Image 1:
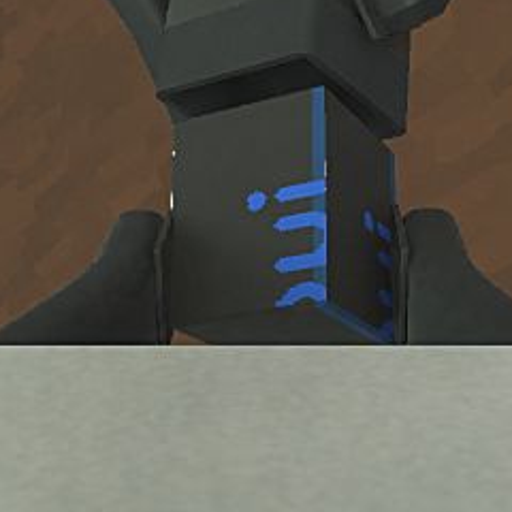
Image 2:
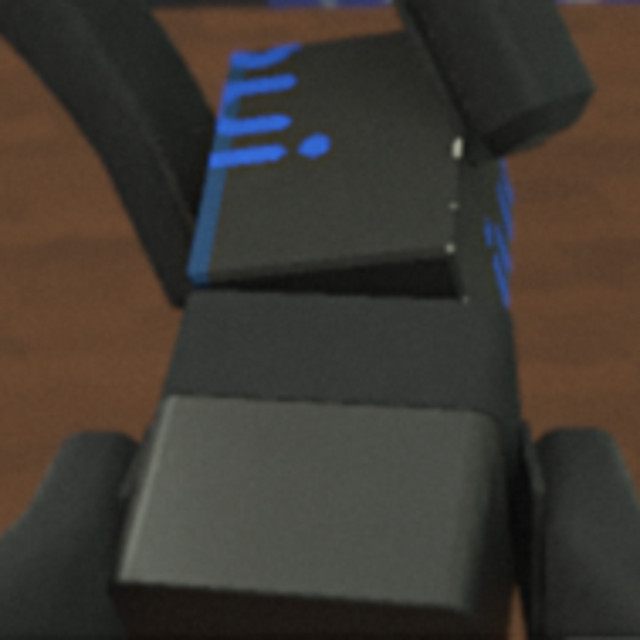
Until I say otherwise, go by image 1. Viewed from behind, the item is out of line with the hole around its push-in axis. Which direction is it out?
Clockwise

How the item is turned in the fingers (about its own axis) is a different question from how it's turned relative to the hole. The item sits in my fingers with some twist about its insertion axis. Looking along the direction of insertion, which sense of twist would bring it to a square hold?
Clockwise

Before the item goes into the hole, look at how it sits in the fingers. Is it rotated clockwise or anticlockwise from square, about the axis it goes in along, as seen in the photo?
It's rotated anticlockwise from square.

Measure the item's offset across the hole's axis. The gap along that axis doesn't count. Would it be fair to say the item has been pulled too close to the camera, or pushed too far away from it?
pulled

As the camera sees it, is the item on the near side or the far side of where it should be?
the near side

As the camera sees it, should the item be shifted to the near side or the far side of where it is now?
the far side

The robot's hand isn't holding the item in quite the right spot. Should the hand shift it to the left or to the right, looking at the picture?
It should shift it to the left.

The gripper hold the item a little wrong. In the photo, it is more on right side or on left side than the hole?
Right side

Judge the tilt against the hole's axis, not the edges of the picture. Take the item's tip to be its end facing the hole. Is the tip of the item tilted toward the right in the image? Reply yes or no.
no

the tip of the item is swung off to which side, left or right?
left

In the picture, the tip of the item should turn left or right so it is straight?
right
